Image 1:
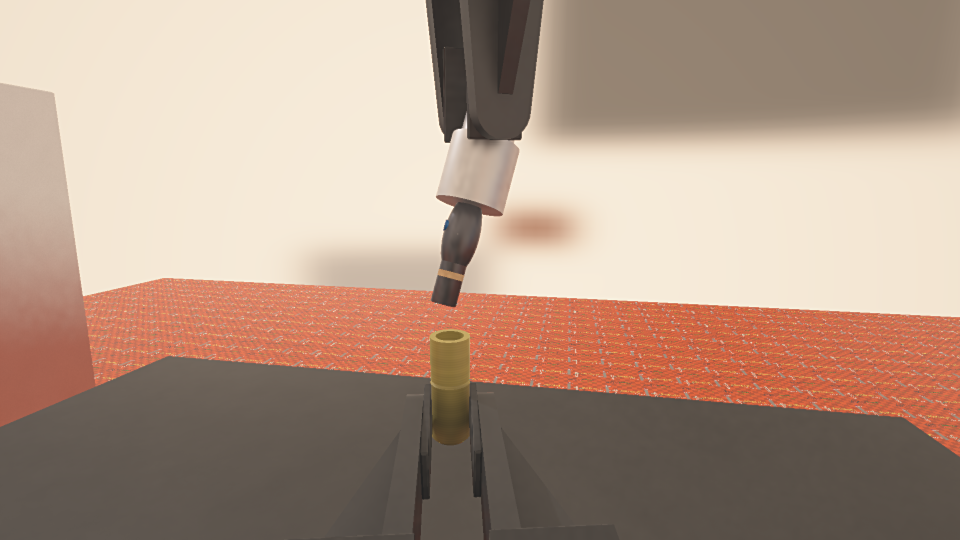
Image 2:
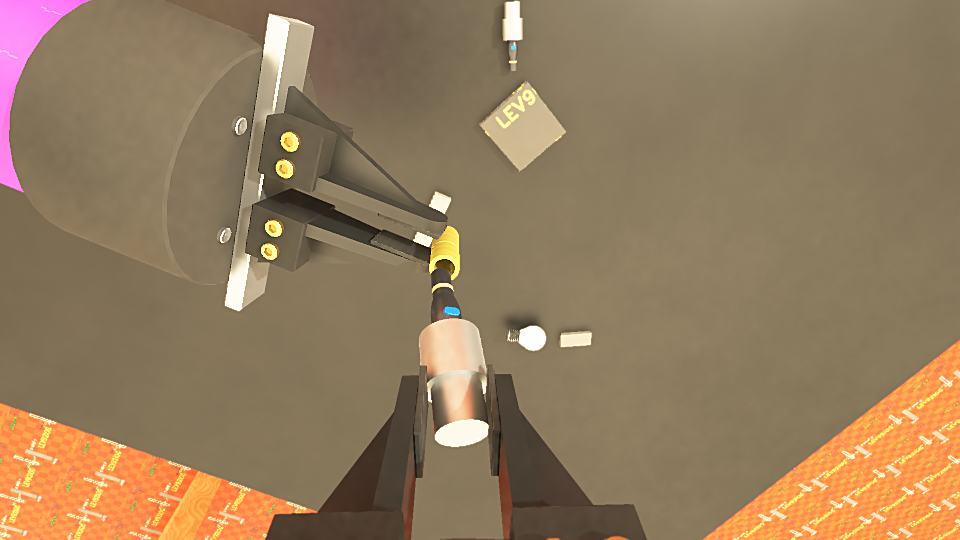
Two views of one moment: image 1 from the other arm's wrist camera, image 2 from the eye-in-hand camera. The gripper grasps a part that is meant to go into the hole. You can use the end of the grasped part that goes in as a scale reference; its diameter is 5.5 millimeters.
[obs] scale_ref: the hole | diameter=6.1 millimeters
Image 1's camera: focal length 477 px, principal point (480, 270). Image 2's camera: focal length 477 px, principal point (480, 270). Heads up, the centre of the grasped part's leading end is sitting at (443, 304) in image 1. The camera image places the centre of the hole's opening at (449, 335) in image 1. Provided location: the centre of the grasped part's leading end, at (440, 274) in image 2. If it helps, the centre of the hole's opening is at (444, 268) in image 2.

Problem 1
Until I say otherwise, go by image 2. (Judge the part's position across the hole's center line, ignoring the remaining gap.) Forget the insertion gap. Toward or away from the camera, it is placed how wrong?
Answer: Too much toward the camera

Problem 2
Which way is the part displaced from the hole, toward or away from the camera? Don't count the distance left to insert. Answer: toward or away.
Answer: toward

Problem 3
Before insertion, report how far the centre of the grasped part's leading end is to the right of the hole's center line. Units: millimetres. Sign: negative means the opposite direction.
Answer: -1.0

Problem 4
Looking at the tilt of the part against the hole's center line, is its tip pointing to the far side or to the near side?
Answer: near side

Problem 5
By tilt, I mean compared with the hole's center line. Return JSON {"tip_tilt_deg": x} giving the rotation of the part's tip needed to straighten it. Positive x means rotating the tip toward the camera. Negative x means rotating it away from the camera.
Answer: {"tip_tilt_deg": -19}

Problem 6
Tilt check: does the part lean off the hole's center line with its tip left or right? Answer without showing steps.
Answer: left

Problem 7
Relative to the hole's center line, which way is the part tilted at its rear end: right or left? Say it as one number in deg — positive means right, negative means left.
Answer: 8
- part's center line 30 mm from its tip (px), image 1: (479, 167)
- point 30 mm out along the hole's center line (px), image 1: (448, 194)
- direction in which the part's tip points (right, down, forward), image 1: [-0.26, 0.97, -0.04]
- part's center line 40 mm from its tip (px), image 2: (459, 407)
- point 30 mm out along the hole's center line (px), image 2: (441, 325)
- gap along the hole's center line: 7.4 mm
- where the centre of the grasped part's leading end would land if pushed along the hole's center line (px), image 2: (441, 263)
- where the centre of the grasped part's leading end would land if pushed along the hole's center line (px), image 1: (443, 338)

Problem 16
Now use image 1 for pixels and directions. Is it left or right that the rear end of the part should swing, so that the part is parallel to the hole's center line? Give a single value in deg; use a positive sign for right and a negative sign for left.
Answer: -16

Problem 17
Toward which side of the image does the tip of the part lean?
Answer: Left
